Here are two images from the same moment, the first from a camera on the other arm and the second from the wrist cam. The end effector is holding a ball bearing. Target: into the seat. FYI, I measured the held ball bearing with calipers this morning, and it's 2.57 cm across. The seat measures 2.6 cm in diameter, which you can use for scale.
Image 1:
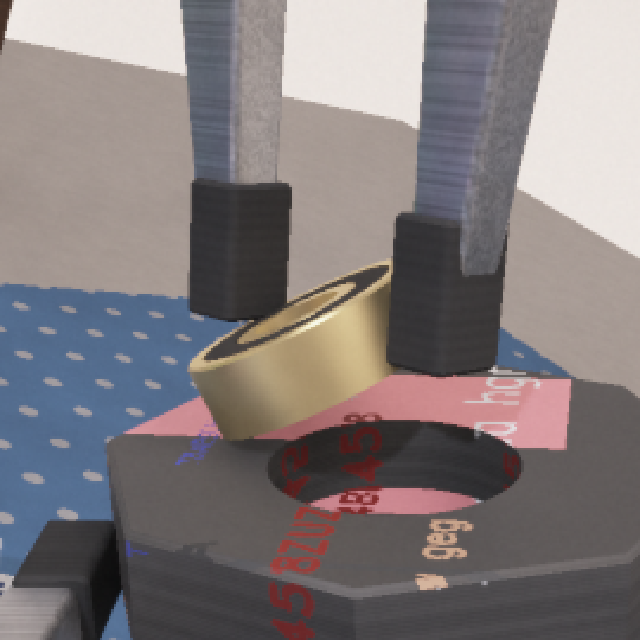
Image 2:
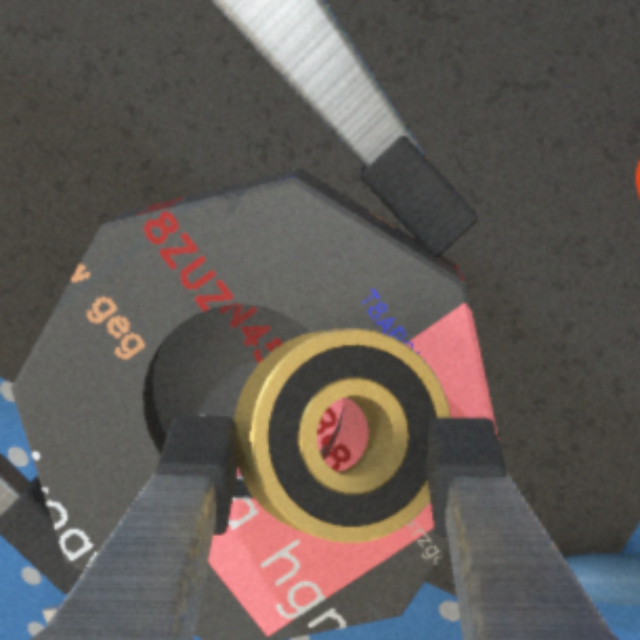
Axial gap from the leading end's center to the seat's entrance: 5.6 mm
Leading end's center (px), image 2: (331, 433)
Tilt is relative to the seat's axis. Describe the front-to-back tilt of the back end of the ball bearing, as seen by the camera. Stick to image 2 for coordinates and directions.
Leaning toward the camera
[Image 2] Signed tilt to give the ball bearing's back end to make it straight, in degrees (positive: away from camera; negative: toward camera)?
+18°
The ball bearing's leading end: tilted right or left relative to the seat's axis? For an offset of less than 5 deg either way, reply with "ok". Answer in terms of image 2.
Left
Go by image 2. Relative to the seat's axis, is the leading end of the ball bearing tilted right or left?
Left
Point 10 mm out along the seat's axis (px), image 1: (393, 370)
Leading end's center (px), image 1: (330, 381)
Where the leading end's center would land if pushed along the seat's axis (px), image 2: (333, 421)
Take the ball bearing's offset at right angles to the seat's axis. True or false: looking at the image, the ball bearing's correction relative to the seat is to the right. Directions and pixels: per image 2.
False
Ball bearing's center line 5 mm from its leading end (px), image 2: (345, 435)
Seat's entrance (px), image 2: (242, 403)
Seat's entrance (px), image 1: (394, 463)
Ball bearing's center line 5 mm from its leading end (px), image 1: (309, 339)
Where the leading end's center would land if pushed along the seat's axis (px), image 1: (331, 430)
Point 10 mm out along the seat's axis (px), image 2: (234, 424)
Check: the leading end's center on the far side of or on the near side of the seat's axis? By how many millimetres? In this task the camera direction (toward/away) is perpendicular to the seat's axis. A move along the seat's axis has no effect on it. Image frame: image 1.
Far side, 10.0 mm
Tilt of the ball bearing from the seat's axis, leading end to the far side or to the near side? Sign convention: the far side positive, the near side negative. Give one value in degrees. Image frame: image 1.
-7
